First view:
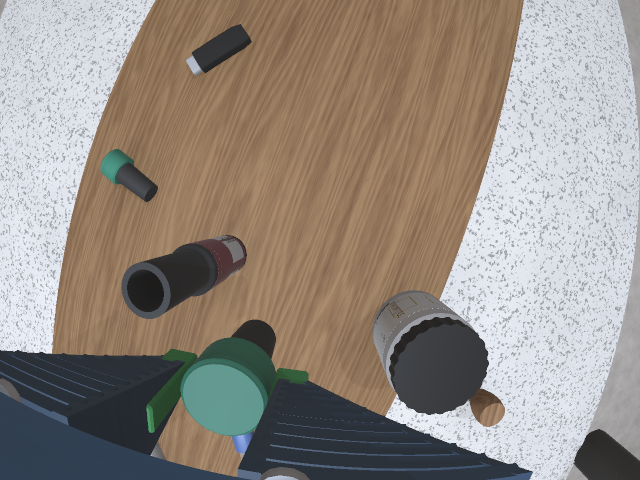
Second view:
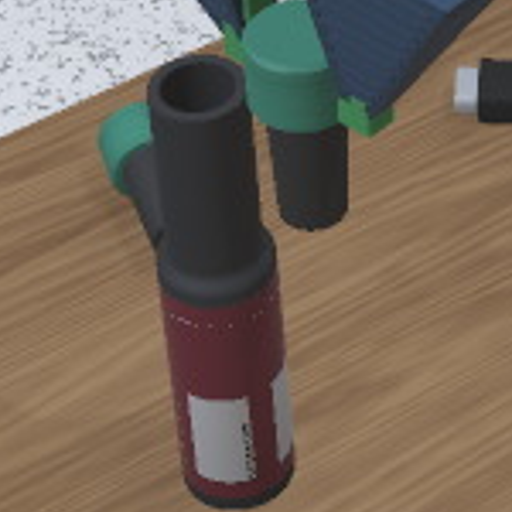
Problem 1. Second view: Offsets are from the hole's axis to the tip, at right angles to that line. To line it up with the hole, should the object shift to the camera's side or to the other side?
the other side
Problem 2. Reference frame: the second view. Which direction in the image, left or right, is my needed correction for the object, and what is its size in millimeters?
Left, 20.0 mm
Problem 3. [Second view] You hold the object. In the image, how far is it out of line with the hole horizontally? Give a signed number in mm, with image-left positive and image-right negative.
-20.0 mm
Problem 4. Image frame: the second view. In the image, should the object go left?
Yes
